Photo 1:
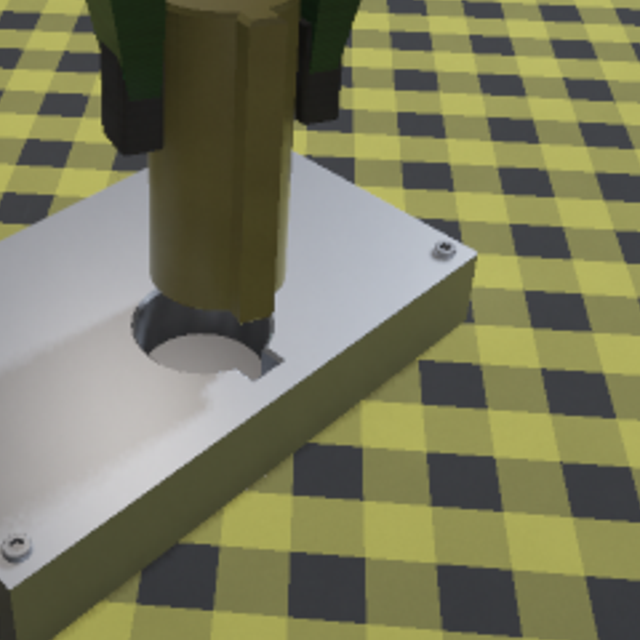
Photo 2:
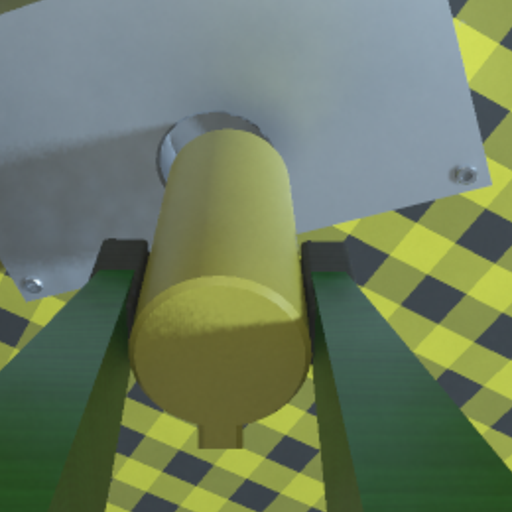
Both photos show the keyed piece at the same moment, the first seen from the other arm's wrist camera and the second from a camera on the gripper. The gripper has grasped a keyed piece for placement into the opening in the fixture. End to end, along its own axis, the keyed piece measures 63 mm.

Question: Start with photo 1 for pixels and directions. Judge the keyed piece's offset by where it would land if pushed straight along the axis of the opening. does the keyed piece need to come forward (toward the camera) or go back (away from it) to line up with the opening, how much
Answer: forward, 2.9 mm
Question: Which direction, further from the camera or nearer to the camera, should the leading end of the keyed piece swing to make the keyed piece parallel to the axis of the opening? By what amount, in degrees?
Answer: 7° further
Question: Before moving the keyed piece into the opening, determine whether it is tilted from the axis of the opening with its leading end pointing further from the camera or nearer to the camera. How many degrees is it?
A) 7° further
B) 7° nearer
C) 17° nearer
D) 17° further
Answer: B
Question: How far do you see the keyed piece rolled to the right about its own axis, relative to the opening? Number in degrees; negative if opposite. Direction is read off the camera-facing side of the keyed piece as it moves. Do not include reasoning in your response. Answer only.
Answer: -20
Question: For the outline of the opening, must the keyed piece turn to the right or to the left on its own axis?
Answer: Right
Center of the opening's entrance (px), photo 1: [203, 322]
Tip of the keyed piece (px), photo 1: [217, 275]
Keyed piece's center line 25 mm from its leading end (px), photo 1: [219, 171]
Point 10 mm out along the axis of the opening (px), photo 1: [203, 287]
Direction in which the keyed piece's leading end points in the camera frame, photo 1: [-0.02, 0.90, 0.44]
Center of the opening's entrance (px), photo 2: [216, 165]
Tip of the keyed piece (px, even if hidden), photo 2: [228, 183]
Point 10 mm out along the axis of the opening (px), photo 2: [212, 186]
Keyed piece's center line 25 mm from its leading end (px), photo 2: [226, 236]
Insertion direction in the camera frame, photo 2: [0.07, -0.45, 0.89]
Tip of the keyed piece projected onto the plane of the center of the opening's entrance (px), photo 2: [231, 161]
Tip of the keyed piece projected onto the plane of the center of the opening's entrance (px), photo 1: [216, 314]
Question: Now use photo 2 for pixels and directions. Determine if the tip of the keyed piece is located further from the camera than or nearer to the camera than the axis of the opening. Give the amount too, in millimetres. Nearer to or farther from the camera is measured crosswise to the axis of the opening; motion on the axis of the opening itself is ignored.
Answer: 2.0 mm nearer
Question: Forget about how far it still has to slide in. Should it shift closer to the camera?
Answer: No
